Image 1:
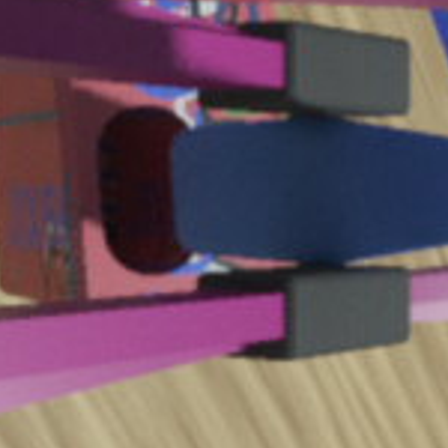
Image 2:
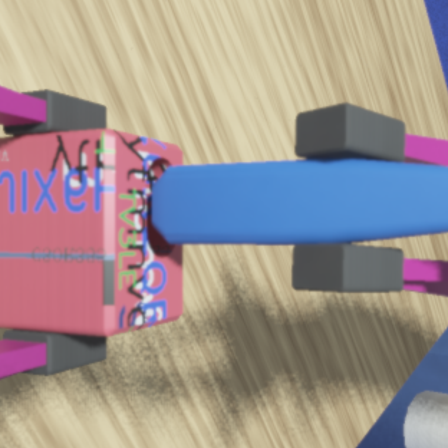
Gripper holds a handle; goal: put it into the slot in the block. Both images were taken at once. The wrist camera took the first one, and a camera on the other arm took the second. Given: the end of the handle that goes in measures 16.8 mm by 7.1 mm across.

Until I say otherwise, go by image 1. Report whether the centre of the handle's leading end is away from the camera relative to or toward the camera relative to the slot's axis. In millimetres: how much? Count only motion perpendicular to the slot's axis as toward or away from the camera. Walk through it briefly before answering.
Image 1: leading end at (189, 190), slot at (151, 190)
Image 2: leading end at (157, 205), slot at (162, 207)
Let g be the gap along the axis, d the offset away from image 1's camera, and s the offset downward in image 1
s ≈ 0.0 mm
In image 1 it looks 4.6 mm out along the axis: 0.31 g + 0.95 d = 4.6
In image 2 it looks -1.1 mm out along the axis: 0.84 g - 0.54 d + 0.06 s = -1.1
Solving: g = 1.5 mm, d = 4.4 mm
Answer: away, 4.4 mm

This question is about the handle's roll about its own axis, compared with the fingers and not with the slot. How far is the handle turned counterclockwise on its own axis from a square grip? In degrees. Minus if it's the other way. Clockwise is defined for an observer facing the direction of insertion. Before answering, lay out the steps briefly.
Across its leading end, its midline runs from (187, 153) to (192, 228)
Square in the fingers, that would run from (189, 153) to (190, 228)
So it's rolled about 4° counterclockwise
Answer: +4

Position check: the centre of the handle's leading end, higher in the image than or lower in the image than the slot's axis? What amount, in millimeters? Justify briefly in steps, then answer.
Leading end at (189, 190), slot at (151, 190)
Gap along the axis ≈ 1.5 mm
Pushed straight in, it lands at (185, 190)
Its miss has a component of 0.3 px down in the image
Scale that way ≈ 7.56 px/mm
Offset = 0.3 / 7.56 = 0.0 mm
Answer: 0.0 mm

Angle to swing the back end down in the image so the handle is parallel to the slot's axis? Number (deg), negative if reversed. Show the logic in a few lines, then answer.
Leading end at (189, 190)
50 mm back along its center line: (365, 190)
If it were straight, that would be at (364, 191)
The difference has a component of 0.2 px up in the image
At about 9.58 px/mm, that's 0.2 / 9.58 = 0.0 mm
Its back end leans asin(0.0 / 50) = 0° that way
Answer: 0
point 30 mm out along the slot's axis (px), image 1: (242, 190)
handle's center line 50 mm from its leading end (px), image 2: (386, 200)
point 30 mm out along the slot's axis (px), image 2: (287, 205)
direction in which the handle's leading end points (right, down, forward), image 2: [-0.92, 0.00, 0.39]
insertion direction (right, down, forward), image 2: [-0.92, 0.00, 0.39]
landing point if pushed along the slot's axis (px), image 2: (151, 205)

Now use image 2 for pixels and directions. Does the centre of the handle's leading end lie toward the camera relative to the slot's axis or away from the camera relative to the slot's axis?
toward
